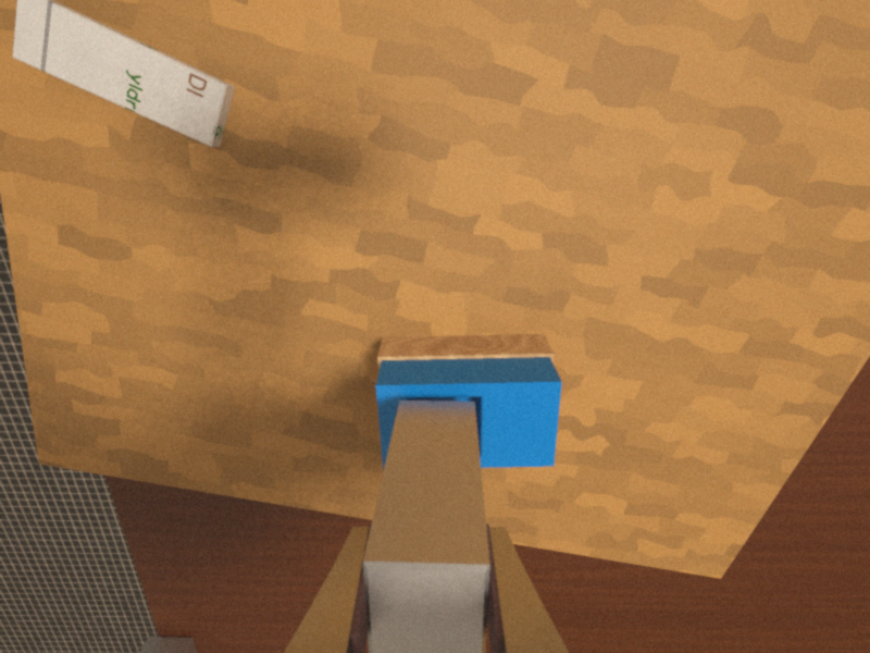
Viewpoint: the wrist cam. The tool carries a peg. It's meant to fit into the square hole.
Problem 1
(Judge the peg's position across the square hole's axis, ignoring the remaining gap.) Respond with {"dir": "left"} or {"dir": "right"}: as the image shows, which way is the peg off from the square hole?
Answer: {"dir": "left"}
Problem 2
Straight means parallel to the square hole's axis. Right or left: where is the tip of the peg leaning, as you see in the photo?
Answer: right
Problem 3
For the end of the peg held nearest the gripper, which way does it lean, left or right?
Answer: left
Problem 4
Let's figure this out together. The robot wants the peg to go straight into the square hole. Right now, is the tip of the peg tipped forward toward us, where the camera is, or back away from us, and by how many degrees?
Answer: Back away from us, 5 degrees.
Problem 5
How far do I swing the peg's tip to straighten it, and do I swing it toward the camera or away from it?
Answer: 5°, toward the camera
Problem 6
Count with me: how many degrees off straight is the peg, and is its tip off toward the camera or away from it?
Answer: 5 degrees, away from the camera.
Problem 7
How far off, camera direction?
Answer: 2 mm too close to the camera.
